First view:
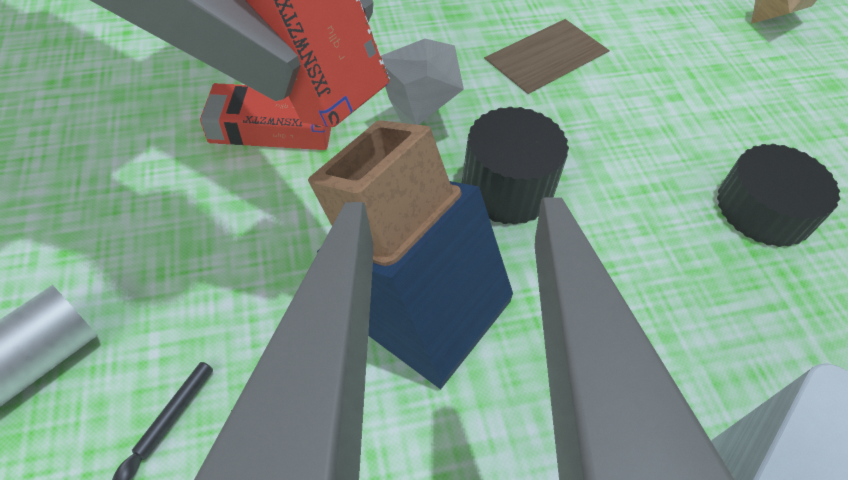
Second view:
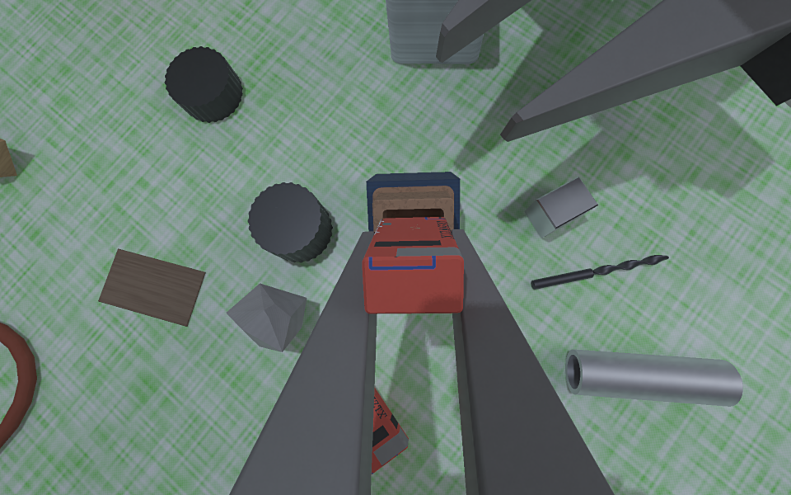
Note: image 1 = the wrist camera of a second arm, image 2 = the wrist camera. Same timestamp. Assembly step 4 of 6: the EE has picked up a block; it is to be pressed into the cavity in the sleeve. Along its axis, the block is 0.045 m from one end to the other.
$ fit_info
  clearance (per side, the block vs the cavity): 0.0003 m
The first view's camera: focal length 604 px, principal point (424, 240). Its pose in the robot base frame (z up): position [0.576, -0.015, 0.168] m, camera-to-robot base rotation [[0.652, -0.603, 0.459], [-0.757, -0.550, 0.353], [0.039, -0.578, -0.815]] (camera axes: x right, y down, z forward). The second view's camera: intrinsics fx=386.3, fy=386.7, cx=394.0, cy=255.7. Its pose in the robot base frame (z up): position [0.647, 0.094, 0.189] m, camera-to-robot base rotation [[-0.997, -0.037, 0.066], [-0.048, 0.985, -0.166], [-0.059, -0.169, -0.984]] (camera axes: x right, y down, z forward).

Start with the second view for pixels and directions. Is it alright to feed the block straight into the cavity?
Yes. It's lined up and straight, so guide it straight in.
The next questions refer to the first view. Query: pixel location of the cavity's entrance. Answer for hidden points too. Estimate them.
(368, 152)
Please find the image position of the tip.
(346, 102)
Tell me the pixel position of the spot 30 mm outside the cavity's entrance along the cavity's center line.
(319, 40)
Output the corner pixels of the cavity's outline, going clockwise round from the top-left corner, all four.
(322, 173), (378, 126), (414, 131), (357, 181)
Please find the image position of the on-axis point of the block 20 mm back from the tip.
(311, 22)
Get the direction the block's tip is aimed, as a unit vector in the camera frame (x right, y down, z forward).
[0.31, 0.74, 0.59]
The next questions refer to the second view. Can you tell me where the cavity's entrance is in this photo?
(413, 227)
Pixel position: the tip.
(413, 236)
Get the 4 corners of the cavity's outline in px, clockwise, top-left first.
(382, 209), (444, 208), (443, 245), (383, 246)
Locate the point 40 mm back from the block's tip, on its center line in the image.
(413, 278)
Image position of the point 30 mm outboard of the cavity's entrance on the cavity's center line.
(413, 250)
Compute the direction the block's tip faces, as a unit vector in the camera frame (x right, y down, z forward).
[0.05, -0.27, 0.96]
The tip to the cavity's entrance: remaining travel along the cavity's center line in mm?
14.2 mm
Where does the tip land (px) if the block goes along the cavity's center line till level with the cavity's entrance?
(413, 227)
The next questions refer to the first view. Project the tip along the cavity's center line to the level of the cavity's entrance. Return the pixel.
(368, 152)
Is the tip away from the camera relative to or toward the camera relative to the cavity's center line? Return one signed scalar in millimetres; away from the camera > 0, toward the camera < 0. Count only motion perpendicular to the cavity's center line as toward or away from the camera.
0.0
